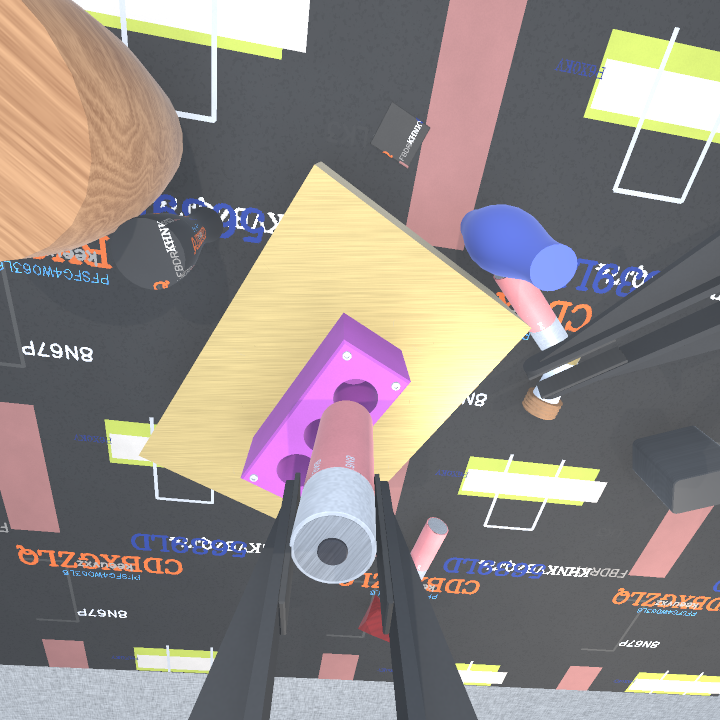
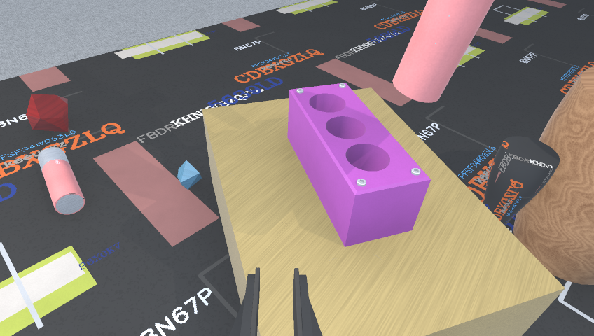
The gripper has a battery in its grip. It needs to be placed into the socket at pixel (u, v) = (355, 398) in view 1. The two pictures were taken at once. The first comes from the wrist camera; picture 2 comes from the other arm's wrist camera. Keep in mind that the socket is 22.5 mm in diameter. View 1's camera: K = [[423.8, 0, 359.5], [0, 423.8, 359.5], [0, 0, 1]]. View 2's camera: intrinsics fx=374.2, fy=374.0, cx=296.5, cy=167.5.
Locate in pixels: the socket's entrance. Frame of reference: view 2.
[367, 156]
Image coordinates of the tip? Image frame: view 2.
[415, 89]
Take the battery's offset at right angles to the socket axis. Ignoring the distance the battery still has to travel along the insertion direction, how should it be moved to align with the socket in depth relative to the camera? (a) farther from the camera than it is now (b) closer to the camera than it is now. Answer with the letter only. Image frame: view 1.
a
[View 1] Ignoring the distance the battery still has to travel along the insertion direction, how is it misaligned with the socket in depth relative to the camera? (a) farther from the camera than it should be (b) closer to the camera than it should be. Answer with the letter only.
b
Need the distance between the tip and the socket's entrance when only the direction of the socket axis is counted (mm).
40.8 mm
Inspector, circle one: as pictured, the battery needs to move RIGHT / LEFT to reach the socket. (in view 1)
Right
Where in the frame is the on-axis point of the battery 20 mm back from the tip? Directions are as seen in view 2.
[437, 45]
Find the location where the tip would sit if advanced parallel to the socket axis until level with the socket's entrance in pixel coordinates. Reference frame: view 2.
[395, 162]
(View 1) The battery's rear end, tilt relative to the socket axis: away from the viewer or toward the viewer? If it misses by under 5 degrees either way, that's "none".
Toward
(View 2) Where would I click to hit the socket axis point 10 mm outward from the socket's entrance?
[371, 140]
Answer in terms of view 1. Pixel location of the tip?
[346, 424]
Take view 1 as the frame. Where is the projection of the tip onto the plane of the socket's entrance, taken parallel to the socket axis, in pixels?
[345, 376]
